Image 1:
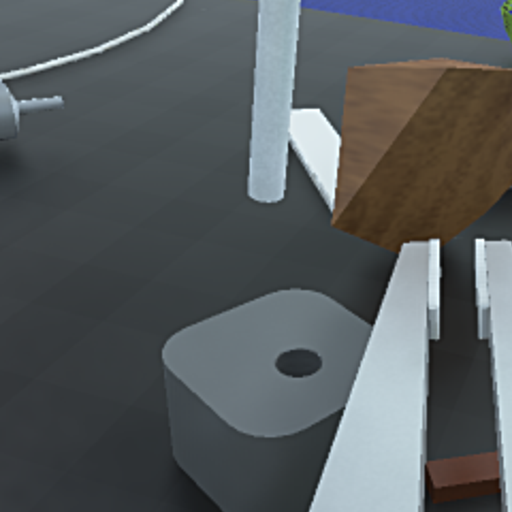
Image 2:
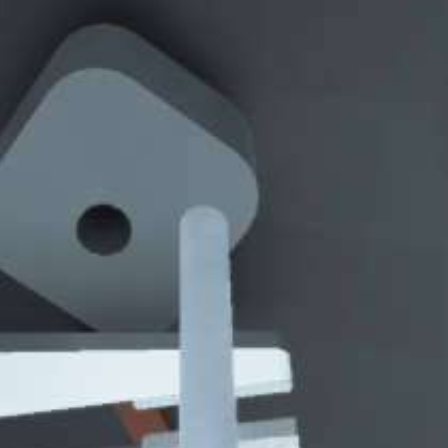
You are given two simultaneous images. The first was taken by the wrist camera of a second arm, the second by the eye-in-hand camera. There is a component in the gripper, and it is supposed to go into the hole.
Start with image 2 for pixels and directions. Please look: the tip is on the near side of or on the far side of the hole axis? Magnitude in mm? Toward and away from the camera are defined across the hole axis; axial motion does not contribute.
near side, 12 mm
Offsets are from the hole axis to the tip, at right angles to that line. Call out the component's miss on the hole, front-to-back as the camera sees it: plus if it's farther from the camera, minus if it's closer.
-12 mm
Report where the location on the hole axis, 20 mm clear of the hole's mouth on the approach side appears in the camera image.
(97, 283)
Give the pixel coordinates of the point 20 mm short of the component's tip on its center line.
(205, 298)
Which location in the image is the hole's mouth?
(103, 230)
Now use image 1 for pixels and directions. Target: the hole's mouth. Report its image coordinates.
(298, 362)
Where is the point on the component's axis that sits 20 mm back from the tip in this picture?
(273, 92)
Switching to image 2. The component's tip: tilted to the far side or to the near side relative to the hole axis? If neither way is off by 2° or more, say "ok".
near side
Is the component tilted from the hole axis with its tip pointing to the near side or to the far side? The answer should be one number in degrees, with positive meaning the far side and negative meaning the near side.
-5
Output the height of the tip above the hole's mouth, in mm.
26 mm
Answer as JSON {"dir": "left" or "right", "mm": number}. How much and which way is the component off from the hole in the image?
{"dir": "right", "mm": 15}
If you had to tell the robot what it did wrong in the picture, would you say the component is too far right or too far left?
I'd say it's too far right.
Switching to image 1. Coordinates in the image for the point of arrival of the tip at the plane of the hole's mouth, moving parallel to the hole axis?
(268, 308)
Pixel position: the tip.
(266, 193)
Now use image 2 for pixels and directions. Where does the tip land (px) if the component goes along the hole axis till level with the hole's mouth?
(202, 162)
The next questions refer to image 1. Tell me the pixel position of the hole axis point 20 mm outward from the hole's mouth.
(298, 270)
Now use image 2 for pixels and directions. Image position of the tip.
(203, 227)
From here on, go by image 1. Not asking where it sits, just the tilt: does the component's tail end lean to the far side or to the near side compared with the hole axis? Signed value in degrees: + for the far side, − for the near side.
-1
